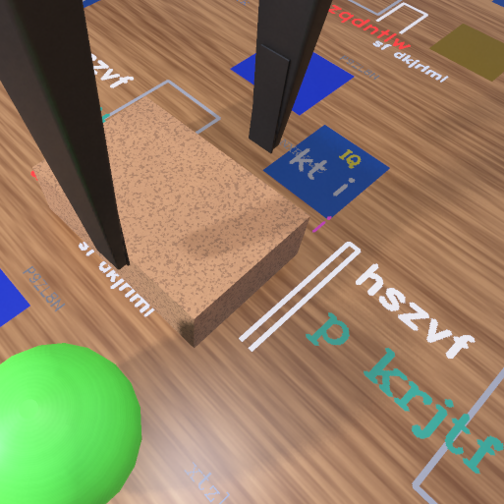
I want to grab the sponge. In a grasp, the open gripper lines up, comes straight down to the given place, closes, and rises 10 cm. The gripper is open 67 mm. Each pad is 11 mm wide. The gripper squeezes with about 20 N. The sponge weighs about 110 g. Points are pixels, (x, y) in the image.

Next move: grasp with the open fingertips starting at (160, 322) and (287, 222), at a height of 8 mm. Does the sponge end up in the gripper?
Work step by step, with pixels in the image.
Way in: clear.
The fingers overlap it by 17 mm from their tips.
Width at the pads: 59 mm
Once gripped, the pads press on it head-on.
Weight: about 110 g
Center of mass: (168, 211), 34 mm horizontally from the middle of where it's gripped
The pads can hold that.
Answer: Yes.
